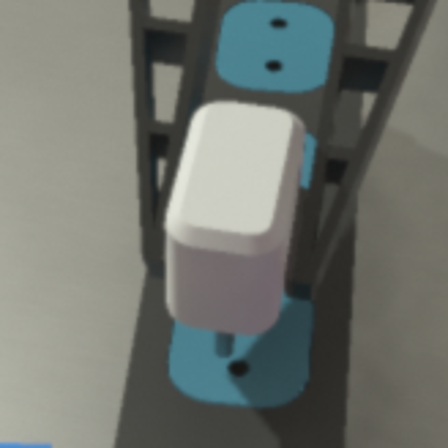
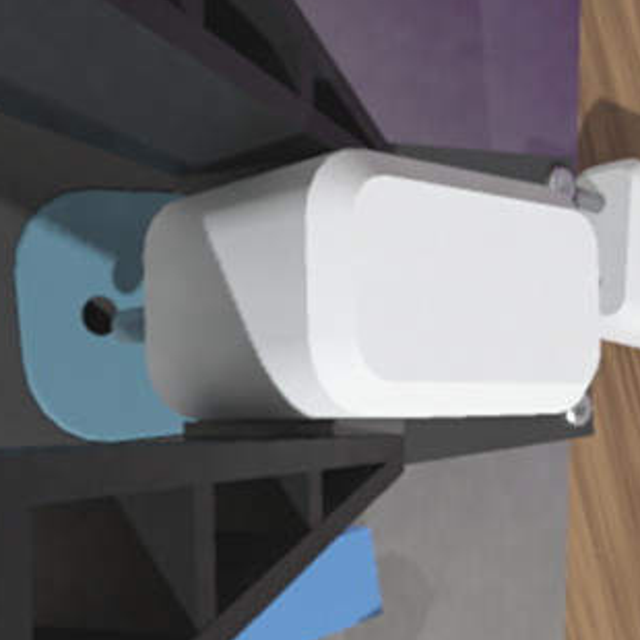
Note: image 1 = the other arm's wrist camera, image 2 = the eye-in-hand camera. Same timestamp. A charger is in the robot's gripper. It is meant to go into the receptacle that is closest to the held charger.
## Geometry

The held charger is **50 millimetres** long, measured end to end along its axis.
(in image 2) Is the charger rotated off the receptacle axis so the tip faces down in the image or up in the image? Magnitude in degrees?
1 degree up
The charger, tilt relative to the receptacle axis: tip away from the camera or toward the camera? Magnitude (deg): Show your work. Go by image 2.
Tip at [190, 330]
50 mm back along its center line: [487, 289]
If it were straight, that would be at [464, 288]
The difference has a component of 23.5 px away from the camera
At about 7.54 px/mm, that's 23.5 / 7.54 = 3.1 mm
Its rear end leans asin(3.1 / 50) = 4° that way, so its tip points toward the camera
Answer: 4 degrees toward
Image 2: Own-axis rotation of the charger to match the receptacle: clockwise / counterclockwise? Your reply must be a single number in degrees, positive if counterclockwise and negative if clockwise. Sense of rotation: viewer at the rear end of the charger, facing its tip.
5
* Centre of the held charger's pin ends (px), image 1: [231, 318]
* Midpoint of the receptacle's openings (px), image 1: [242, 336]
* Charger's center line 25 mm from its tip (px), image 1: [234, 247]
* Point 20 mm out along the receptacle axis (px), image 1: [245, 277]
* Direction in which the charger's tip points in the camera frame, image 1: [-0.02, 0.59, 0.81]
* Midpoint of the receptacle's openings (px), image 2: [166, 313]
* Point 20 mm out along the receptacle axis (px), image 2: [249, 298]
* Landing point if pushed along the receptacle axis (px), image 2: [168, 333]
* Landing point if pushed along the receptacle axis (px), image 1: [230, 335]
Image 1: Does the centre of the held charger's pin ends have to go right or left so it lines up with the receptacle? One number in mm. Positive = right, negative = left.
2.7
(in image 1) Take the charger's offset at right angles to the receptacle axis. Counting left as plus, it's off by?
2.7 mm
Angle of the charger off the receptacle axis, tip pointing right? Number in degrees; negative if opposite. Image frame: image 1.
0
